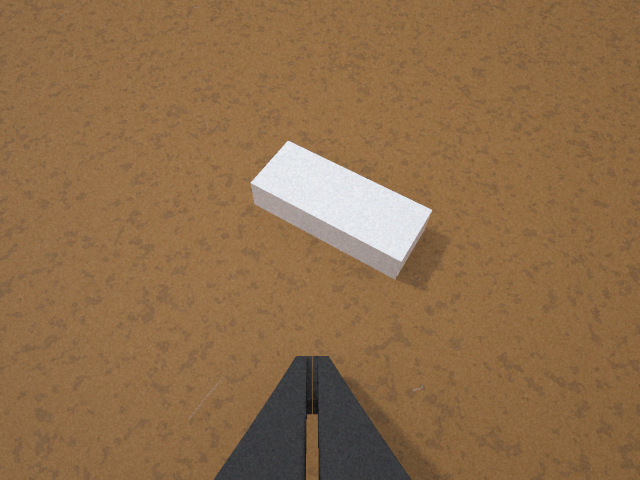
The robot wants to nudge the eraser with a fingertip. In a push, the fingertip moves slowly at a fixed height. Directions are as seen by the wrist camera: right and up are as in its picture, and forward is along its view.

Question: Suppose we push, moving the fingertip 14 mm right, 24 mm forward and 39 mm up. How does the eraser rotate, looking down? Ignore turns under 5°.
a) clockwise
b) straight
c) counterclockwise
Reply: c

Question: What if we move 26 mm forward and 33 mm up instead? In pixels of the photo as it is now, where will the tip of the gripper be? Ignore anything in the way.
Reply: (313, 241)

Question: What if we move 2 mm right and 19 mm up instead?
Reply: (319, 294)

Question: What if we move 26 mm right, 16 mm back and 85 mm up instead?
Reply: (422, 21)

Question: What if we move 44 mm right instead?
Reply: (474, 362)

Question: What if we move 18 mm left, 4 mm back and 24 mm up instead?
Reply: (244, 275)
